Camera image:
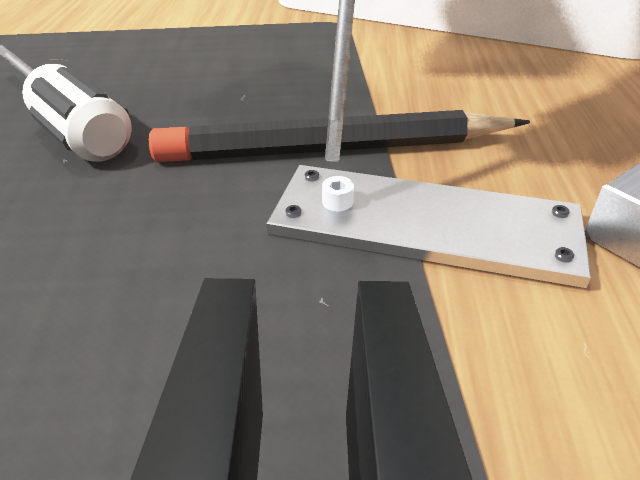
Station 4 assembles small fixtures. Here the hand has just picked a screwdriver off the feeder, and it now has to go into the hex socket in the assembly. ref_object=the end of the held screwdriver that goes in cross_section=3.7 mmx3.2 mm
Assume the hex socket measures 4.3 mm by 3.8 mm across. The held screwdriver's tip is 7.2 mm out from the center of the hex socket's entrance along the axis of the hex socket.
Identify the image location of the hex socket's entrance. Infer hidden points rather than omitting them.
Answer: [338, 185]
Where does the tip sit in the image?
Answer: [331, 160]
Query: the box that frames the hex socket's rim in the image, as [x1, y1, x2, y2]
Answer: [330, 180, 345, 189]
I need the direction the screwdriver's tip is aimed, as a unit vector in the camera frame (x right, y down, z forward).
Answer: [-0.09, 0.95, 0.29]
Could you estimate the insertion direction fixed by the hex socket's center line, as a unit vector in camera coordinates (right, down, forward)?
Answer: [0.02, 0.76, 0.65]
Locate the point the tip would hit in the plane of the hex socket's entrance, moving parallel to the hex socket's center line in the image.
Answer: [331, 184]
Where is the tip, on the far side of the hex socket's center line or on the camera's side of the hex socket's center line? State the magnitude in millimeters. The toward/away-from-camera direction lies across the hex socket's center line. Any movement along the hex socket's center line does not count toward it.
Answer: 0.3 mm to the far side
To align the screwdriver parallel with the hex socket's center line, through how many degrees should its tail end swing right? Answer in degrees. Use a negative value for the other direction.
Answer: -5.4
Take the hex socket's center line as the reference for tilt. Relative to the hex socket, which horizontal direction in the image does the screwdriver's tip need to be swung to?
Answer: Right
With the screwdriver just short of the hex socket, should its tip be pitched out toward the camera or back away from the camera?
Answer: Back away from the camera
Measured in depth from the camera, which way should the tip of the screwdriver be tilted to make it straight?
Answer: Away from the camera
